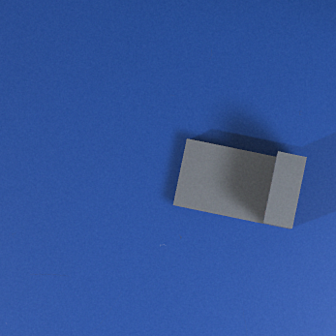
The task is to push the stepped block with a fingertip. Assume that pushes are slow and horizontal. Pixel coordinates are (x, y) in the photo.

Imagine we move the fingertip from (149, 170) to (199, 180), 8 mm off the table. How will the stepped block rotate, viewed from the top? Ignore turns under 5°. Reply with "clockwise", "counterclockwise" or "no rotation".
no rotation
